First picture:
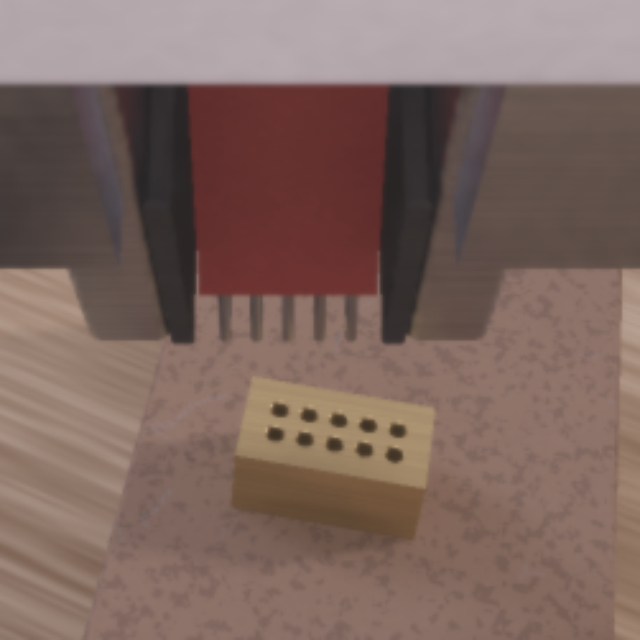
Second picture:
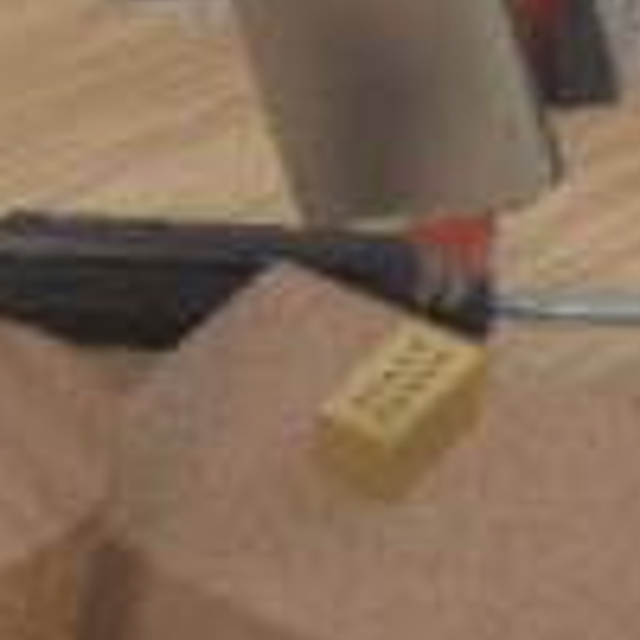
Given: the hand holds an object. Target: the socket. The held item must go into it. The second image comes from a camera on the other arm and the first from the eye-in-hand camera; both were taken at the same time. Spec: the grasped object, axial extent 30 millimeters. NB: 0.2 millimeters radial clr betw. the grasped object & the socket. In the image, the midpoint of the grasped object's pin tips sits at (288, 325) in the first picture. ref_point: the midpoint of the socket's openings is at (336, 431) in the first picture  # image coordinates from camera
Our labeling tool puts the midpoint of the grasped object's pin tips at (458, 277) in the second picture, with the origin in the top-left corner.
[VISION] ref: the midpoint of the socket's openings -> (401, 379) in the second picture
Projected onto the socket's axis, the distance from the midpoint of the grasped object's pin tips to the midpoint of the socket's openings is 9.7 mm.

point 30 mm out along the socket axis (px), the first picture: (375, 182)
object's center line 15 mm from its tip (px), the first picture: (288, 195)
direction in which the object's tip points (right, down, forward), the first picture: [0.00, 0.71, 0.70]
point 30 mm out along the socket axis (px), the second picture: (413, 111)
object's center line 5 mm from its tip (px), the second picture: (462, 231)
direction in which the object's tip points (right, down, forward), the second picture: [-0.08, 0.91, 0.41]
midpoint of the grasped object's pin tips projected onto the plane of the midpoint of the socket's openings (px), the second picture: (453, 359)
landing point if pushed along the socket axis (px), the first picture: (280, 397)

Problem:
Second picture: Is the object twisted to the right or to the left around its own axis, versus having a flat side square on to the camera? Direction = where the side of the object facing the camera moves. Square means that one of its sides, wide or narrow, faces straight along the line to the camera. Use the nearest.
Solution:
left

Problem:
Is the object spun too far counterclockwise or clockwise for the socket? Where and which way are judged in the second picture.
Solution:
Counterclockwise

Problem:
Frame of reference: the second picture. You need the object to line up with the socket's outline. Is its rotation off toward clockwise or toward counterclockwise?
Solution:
It's off toward counterclockwise.

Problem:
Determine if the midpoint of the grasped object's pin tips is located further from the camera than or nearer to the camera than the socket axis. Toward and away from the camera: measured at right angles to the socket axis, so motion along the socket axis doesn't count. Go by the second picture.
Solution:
further

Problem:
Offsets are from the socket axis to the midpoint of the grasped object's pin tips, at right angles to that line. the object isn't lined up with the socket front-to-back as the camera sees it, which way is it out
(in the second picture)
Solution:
back, away from the camera

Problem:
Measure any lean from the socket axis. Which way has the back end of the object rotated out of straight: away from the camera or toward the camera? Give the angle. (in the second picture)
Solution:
Away from the camera, 4°

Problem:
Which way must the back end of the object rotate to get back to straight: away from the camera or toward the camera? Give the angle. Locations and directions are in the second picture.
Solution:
Toward the camera, 4°
